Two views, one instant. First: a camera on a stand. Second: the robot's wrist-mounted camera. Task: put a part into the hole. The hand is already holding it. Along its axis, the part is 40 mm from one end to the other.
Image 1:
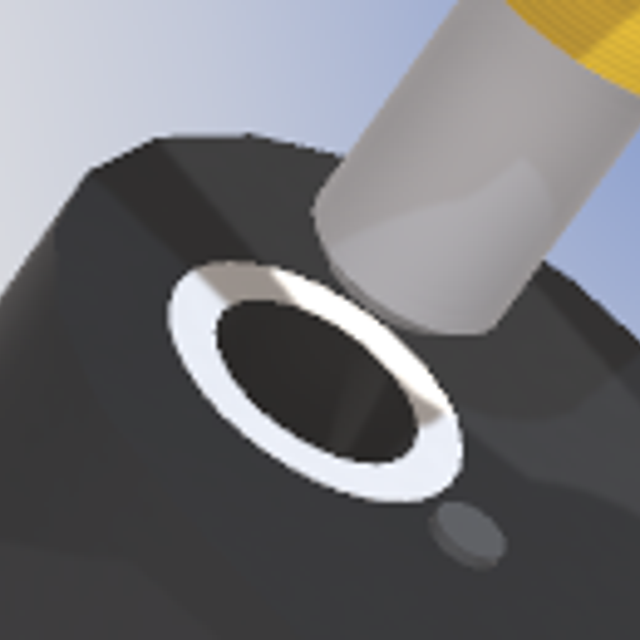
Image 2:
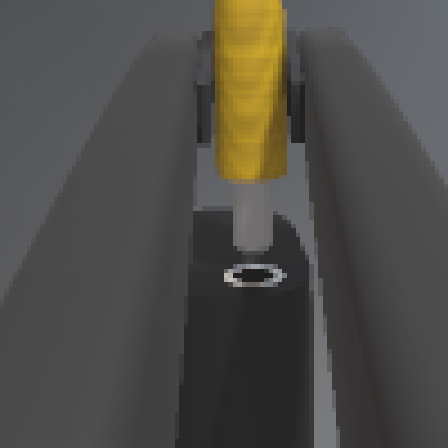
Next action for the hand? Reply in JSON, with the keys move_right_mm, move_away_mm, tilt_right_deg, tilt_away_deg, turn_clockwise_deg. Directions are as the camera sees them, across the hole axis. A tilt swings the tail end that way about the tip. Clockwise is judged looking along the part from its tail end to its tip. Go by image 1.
{"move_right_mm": 0.0, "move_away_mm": 0.0, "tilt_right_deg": 0, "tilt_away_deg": 0, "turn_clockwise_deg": 0}
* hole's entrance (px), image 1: [316, 382]
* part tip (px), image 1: [392, 280]
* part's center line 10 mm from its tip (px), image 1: [593, 3]
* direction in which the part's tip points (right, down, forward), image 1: [-0.61, 0.64, 0.47]
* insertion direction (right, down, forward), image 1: [-0.61, 0.64, 0.47]
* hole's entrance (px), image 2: [253, 275]
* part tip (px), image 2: [253, 249]
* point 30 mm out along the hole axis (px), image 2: [249, 63]
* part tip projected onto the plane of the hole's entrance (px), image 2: [253, 275]
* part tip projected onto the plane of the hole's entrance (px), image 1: [317, 382]
